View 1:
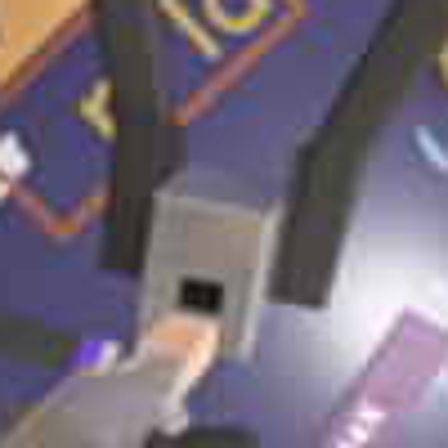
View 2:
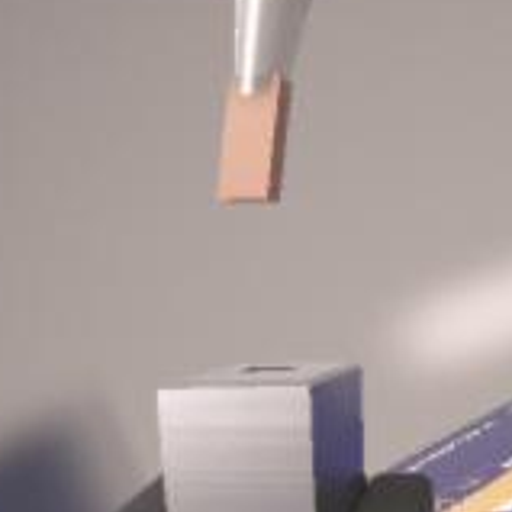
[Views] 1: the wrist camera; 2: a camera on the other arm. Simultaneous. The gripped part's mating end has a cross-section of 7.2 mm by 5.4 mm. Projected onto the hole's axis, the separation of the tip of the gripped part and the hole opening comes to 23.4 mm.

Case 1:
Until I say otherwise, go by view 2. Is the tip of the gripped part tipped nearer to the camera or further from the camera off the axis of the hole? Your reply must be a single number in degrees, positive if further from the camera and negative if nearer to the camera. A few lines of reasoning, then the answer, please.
Tip at (249, 200)
20 mm back along its center line: (264, 62)
If it were straight, that would be at (254, 63)
The difference has a component of 1.2 px nearer to the camera
At about 2.14 px/mm, that's 1.2 / 2.14 = 0.6 mm
Its back end leans asin(0.6 / 20) = 2° that way, so its tip points further from the camera
Final answer: +2
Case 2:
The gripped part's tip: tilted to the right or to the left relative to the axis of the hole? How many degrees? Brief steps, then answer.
Tip at (249, 200)
20 mm back along its center line: (264, 62)
If it were straight, that would be at (254, 63)
The difference has a component of 10.1 px to the right
At about 7.19 px/mm, that's 10.1 / 7.19 = 1.4 mm
Its back end leans asin(1.4 / 20) = 4° that way, so its tip points to the left
Final answer: left, 4°
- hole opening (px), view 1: (201, 295)
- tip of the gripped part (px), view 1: (190, 336)
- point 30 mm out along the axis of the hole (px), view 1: (164, 351)
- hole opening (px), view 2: (269, 368)
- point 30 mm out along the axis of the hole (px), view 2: (269, 153)
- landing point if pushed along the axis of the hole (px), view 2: (250, 369)
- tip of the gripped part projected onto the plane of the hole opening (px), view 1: (216, 294)
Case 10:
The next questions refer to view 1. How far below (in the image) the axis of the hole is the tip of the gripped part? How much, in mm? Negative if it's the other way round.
-0.2
